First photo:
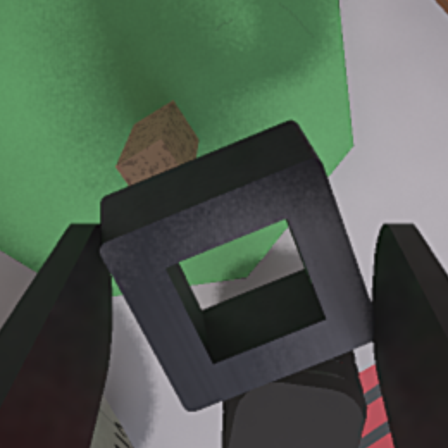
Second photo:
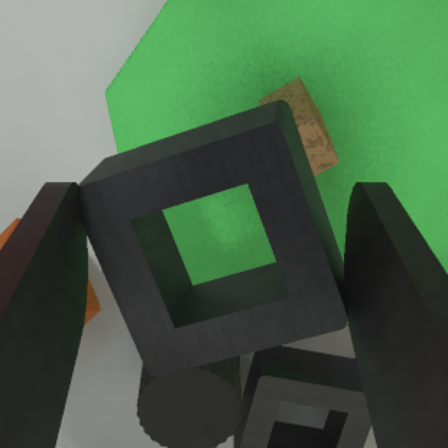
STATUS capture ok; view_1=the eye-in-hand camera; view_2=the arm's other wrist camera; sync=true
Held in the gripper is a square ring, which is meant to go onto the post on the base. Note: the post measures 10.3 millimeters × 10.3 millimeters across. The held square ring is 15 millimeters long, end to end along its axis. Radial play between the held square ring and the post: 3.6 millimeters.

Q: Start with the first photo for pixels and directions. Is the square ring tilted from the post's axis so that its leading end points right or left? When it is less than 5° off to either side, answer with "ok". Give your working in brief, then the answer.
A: Leading end at [233, 244]
10 mm back along its center line: [243, 276]
If it were straight, that would be at [232, 272]
The difference has a component of 11.2 px right
At about 7.02 px/mm, that's 11.2 / 7.02 = 1.6 mm
Its back end leans asin(1.6 / 10) = 9° that way, so its leading end points left
Answer: left

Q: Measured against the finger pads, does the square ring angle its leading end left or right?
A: left

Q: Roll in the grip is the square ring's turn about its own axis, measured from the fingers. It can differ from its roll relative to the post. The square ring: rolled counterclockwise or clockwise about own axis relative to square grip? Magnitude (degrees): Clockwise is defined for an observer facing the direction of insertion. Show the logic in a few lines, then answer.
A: Across its leading end, its midline runs from [140, 282] to [328, 206]
Square in the fingers, that would run from [131, 251] to [332, 237]
So it's rolled about 21° counterclockwise
Answer: 21° counterclockwise

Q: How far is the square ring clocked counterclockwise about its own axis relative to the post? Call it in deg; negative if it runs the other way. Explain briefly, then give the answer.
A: Across its leading end, its midline runs from [140, 282] to [328, 206]
Matched to the post, that would run from [149, 296] to [320, 191]
So it's rolled about 11° clockwise
Answer: -11
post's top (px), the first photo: [153, 175]
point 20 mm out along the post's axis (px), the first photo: [142, 214]
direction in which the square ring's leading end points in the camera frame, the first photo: [-0.15, -0.49, 0.86]
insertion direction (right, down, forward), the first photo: [0.00, -0.43, 0.90]
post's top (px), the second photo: [303, 153]
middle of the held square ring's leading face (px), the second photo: [224, 221]
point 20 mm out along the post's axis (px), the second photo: [314, 194]
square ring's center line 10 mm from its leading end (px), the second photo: [215, 245]
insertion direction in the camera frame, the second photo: [0.00, -0.43, 0.90]
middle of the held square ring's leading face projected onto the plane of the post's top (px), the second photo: [223, 152]
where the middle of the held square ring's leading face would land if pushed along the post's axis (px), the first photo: [235, 177]

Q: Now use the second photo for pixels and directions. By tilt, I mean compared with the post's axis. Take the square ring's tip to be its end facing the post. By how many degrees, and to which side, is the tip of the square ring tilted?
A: 8° to the right

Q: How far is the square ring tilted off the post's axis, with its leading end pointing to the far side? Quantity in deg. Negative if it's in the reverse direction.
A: 6

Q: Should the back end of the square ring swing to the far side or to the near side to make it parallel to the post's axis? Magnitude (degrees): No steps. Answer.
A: 6° to the far side

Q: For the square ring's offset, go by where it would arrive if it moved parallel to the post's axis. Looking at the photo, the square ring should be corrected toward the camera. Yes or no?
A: No

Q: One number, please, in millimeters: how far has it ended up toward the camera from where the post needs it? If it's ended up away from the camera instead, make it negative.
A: +2.8 mm
